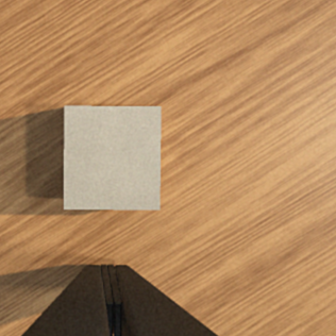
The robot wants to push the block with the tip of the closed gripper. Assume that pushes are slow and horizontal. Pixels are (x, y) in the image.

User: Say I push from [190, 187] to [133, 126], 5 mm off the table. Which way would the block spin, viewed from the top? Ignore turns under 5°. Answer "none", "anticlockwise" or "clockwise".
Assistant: anticlockwise
